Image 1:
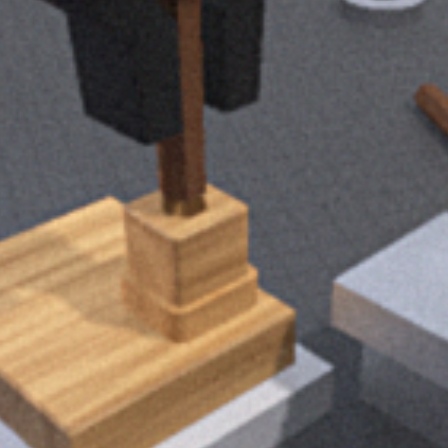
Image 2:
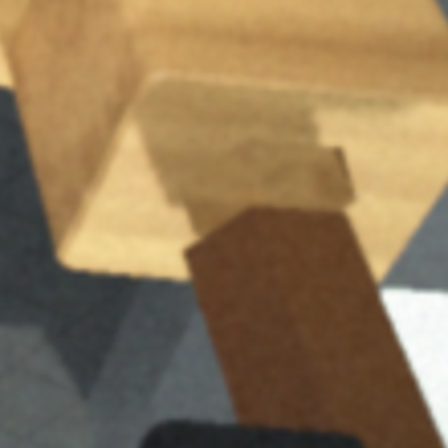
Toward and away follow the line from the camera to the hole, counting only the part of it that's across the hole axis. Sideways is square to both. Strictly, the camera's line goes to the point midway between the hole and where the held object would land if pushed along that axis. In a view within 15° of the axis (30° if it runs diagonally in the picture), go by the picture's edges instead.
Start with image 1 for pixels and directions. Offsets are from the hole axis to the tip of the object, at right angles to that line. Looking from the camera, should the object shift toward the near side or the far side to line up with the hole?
Far side

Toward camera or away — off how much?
1 mm toward the camera.

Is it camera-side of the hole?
Yes.
